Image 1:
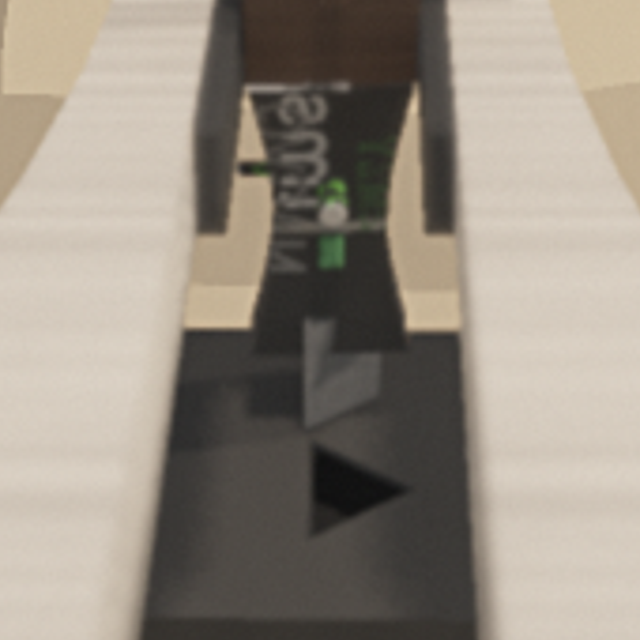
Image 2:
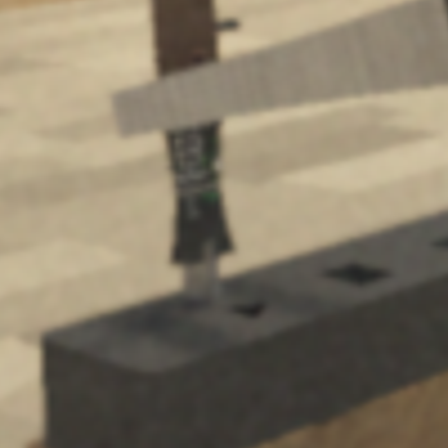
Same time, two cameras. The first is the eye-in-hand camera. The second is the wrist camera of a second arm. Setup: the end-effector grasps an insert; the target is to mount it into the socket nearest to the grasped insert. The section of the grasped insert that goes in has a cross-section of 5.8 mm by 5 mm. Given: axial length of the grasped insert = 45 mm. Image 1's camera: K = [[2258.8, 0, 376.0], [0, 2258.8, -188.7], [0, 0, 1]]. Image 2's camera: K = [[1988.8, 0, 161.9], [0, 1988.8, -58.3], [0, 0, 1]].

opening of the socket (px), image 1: [344, 488]
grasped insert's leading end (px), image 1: [329, 397]
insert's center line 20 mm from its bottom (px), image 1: [330, 166]
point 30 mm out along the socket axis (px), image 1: [350, 154]
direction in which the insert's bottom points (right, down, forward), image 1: [-0.01, 0.86, 0.51]
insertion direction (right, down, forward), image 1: [-0.02, 0.82, 0.58]
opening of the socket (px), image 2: [247, 309]
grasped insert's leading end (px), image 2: [206, 298]
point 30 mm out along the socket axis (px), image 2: [245, 102]
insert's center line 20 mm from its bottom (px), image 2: [195, 161]
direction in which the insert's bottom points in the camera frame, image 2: [0.08, 0.99, 0.06]
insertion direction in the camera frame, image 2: [0.01, 0.99, 0.12]
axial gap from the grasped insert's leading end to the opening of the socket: 0.4 mm
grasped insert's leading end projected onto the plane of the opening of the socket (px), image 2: [206, 300]
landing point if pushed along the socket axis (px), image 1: [329, 401]
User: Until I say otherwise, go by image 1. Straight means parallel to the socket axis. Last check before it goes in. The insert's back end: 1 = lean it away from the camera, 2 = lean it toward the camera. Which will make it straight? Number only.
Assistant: 2
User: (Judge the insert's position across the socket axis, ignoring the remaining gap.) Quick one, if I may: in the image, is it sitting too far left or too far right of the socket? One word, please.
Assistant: left
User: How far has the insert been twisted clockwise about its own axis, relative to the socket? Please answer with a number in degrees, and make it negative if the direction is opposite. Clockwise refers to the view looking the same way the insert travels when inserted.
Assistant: -3
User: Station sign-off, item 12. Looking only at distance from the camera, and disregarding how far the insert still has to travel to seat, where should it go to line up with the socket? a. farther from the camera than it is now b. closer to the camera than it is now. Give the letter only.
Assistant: b
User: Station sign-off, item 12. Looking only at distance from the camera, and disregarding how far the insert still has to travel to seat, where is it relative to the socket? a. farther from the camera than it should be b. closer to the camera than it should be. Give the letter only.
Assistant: a
